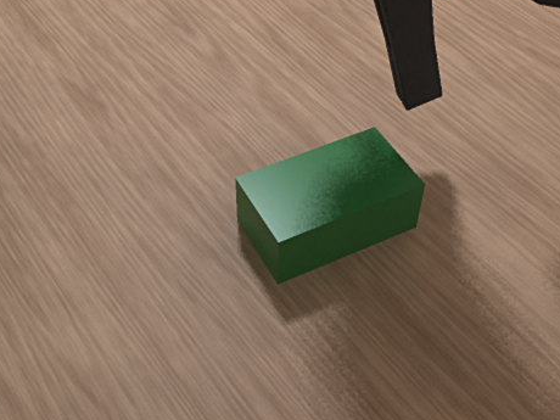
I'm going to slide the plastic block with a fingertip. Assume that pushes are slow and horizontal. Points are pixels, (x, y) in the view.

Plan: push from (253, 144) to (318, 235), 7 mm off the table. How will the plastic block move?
It slides, and turns counterclockwise by about 20° (seen from above).
